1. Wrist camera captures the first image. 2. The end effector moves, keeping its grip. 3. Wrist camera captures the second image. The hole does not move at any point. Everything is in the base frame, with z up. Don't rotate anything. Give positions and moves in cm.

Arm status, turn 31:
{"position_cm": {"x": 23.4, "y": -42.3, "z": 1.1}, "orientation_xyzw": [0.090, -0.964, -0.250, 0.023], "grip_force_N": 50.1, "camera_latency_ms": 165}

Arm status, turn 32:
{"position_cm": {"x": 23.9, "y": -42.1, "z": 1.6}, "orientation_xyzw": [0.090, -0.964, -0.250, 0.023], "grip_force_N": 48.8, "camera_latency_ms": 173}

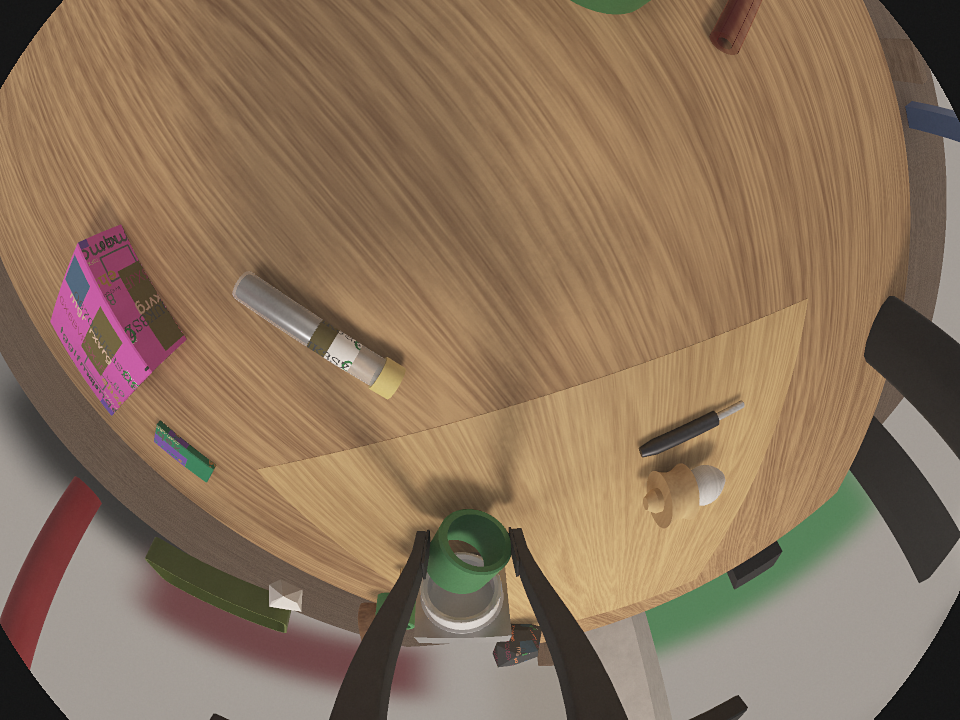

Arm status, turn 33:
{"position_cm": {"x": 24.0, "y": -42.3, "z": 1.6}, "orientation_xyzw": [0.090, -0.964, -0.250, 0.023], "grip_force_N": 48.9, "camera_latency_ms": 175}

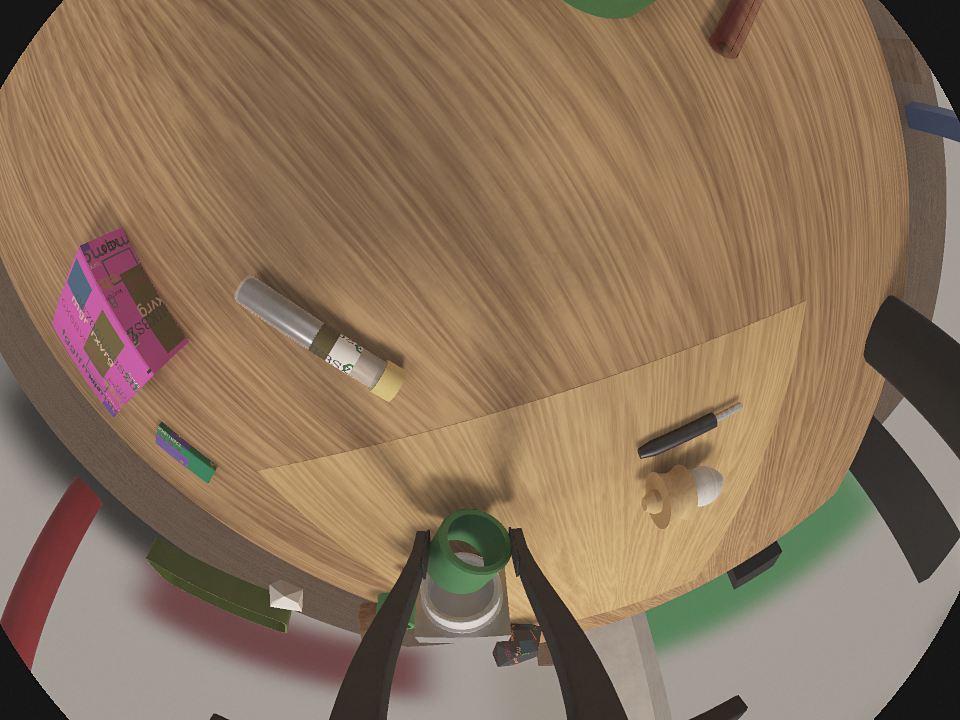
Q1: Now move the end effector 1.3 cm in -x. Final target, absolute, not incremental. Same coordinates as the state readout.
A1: {"x": 22.7, "y": -42.3, "z": 1.6}
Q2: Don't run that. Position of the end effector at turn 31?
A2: {"x": 23.4, "y": -42.3, "z": 1.1}
